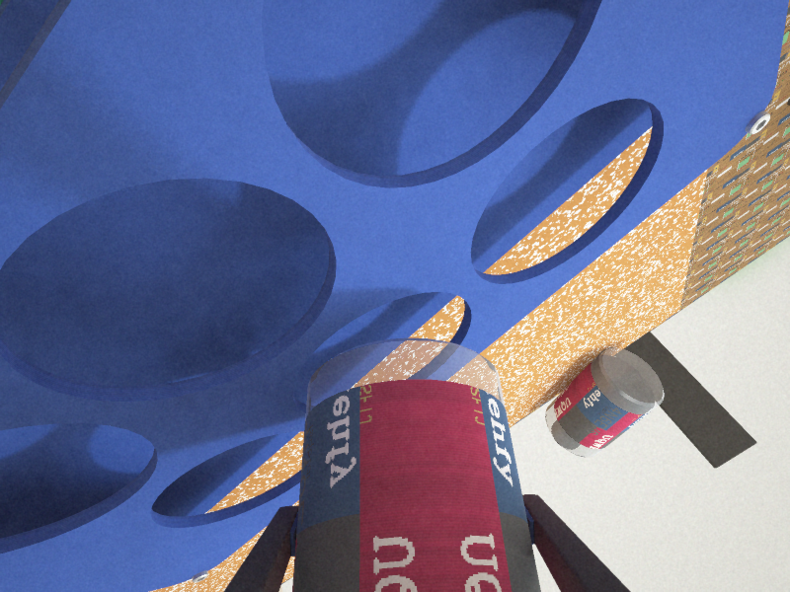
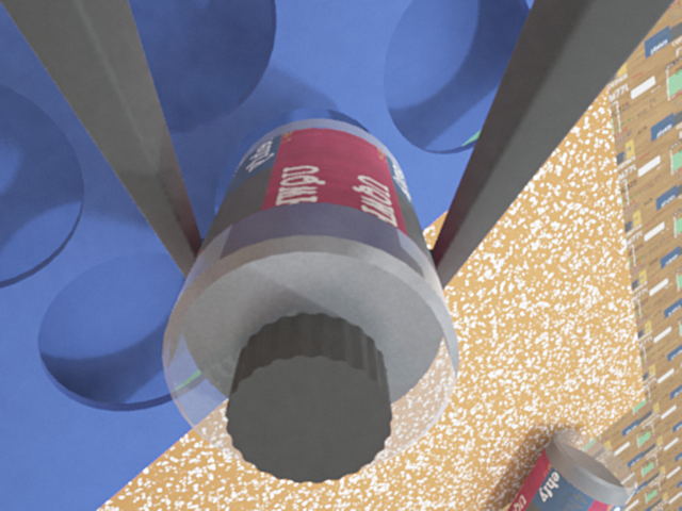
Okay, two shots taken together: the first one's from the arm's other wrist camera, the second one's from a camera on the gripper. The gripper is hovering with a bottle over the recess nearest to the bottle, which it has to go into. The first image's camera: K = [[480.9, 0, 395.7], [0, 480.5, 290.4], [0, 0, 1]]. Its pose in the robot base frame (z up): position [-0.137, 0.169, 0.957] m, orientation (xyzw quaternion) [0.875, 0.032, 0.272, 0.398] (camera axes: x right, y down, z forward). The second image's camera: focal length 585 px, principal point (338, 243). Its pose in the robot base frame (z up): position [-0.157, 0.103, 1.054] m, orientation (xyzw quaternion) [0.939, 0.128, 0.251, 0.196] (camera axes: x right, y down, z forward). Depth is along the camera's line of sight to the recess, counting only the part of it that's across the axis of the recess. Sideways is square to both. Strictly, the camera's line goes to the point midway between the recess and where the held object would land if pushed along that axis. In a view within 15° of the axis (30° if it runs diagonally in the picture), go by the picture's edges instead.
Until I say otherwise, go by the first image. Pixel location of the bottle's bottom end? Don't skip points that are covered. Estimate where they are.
(403, 384)
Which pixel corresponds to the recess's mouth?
(387, 360)
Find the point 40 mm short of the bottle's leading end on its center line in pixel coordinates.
(412, 538)
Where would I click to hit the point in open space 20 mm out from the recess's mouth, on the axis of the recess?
(418, 416)
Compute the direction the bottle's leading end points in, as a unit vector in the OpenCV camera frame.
[-0.04, -0.79, 0.61]
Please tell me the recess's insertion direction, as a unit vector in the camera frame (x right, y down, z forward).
[-0.45, -0.71, 0.53]
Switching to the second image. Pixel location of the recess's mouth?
(305, 199)
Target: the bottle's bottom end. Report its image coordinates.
(319, 204)
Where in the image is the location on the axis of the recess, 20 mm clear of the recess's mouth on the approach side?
(331, 224)
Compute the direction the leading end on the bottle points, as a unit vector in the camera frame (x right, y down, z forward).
[-0.01, -0.43, 0.90]
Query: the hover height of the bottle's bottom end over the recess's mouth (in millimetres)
10.4 mm
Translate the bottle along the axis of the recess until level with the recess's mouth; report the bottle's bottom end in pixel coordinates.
(306, 191)
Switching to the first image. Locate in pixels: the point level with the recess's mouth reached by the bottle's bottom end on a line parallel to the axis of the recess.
(387, 355)
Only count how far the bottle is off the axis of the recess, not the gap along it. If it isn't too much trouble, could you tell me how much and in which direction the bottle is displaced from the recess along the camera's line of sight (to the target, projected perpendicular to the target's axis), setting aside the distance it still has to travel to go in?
2.5 mm toward the camera
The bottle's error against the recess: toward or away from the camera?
Toward
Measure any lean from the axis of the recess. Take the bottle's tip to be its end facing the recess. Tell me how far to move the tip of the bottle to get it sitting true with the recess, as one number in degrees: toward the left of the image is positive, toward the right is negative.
23°
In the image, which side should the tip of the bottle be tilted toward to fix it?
Left
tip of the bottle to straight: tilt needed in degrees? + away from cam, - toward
-7°
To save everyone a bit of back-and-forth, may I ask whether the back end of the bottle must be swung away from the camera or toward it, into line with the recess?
Away
